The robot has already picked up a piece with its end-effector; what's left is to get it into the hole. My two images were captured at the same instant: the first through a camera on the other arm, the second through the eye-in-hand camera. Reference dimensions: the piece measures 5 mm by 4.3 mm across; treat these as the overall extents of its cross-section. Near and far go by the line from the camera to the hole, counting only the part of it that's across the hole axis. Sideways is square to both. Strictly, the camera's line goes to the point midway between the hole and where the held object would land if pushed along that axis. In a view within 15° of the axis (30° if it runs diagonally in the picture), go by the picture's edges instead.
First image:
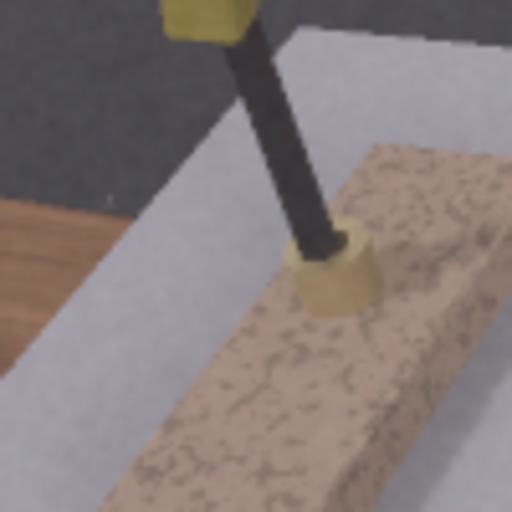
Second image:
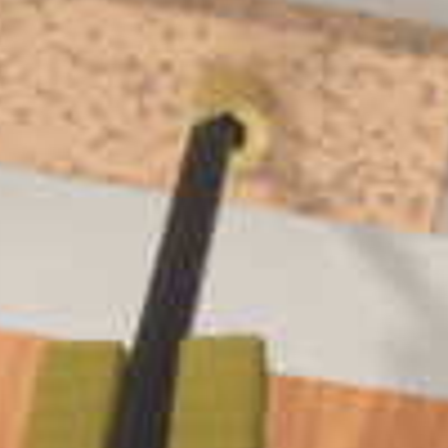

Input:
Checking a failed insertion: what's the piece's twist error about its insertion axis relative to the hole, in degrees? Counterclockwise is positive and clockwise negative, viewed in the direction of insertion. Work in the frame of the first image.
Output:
11°
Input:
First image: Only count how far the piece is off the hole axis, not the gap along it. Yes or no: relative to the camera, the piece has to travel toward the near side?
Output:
No
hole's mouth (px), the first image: (326, 244)
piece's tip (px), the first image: (319, 249)
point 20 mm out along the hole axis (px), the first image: (275, 105)
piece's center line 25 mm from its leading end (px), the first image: (255, 72)
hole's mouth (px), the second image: (224, 134)
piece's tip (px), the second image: (212, 134)
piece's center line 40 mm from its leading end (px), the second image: (151, 386)
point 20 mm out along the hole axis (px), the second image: (199, 245)
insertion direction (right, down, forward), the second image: [-0.01, -0.41, 0.91]
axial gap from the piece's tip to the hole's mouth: 0.4 mm
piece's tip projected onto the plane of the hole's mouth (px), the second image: (213, 132)
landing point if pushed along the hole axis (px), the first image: (320, 251)
